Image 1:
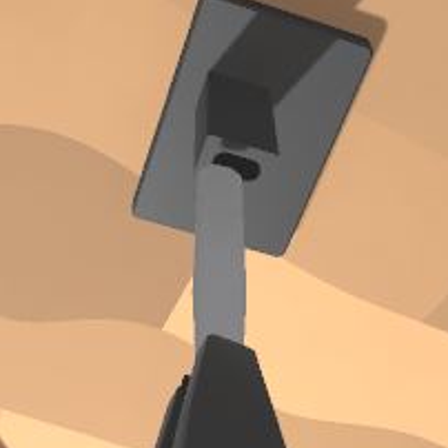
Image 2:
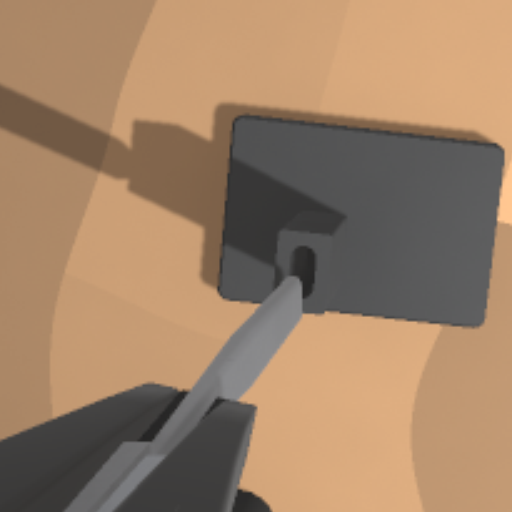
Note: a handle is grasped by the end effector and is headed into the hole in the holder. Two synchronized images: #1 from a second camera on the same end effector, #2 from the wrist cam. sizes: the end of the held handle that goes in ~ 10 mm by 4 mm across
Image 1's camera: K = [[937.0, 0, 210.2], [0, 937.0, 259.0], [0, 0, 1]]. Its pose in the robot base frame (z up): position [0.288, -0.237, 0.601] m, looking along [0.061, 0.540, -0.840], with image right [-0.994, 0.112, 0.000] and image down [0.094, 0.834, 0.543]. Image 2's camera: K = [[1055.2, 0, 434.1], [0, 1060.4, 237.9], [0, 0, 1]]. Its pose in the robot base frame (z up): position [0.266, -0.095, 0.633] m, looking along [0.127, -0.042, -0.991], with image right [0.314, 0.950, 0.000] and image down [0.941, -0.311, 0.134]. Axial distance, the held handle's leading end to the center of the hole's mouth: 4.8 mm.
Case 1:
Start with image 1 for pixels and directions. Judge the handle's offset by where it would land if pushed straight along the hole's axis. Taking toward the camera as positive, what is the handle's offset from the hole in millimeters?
1.7 mm

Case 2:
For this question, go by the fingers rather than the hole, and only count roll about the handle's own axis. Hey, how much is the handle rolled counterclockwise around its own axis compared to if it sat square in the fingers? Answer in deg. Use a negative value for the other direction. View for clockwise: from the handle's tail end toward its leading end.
+13.9

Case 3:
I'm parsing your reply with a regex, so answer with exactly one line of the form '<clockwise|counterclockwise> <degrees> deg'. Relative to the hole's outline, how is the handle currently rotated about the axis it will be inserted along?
counterclockwise 7.8 deg

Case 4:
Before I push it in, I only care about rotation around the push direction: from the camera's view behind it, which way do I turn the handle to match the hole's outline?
Clockwise

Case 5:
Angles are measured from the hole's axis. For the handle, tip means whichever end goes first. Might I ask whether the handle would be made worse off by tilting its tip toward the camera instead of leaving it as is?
No

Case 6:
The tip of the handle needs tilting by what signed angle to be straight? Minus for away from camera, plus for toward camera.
+2.7°
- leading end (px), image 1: (220, 170)
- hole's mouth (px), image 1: (236, 166)
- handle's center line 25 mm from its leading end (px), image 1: (219, 221)
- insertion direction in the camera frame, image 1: [0.00, -0.54, 0.84]
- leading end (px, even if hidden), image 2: (296, 295)
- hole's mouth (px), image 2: (301, 272)
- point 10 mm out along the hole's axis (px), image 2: (296, 280)
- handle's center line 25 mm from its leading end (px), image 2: (274, 321)
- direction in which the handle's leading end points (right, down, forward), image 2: [0.04, -0.15, 0.99]
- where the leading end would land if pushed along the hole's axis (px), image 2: (299, 291)
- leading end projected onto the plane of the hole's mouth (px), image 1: (219, 161)

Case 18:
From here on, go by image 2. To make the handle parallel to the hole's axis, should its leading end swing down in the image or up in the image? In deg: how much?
1.1 degrees down

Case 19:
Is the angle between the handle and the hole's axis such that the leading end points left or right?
right
